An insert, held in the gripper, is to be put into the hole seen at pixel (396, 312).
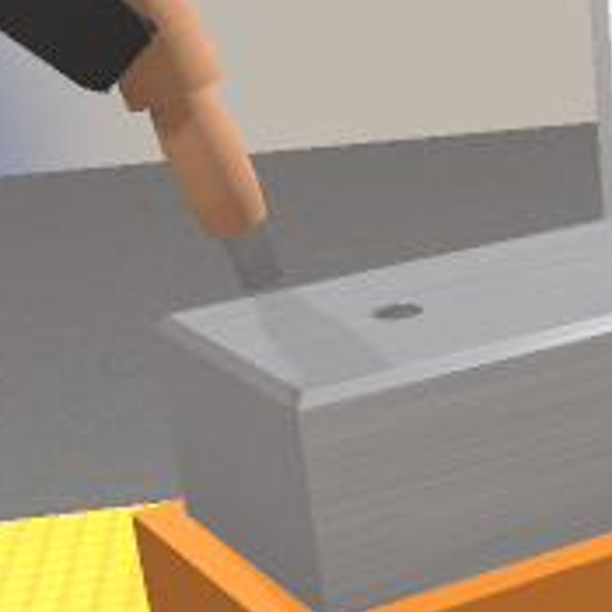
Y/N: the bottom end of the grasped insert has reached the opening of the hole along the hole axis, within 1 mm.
yes

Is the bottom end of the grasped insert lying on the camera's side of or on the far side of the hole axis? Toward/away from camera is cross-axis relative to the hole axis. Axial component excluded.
far side

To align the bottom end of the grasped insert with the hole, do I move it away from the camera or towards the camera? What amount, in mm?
towards, 13 mm
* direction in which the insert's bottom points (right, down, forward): [0.31, 0.84, 0.45]

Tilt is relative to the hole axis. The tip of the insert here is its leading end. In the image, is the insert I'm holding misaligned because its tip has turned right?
Yes

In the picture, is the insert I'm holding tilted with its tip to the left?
No
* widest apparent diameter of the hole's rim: 54 px
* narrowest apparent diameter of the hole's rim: 15 px

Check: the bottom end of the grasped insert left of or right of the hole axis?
left

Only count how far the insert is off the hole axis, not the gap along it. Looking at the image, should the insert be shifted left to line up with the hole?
No
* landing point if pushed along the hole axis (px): [265, 288]
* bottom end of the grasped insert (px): [264, 281]
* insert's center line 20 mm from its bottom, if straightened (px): [233, 73]
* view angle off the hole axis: 74 degrees
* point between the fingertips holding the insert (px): [130, 52]
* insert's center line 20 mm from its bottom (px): [174, 87]
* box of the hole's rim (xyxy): [369, 304, 423, 319]
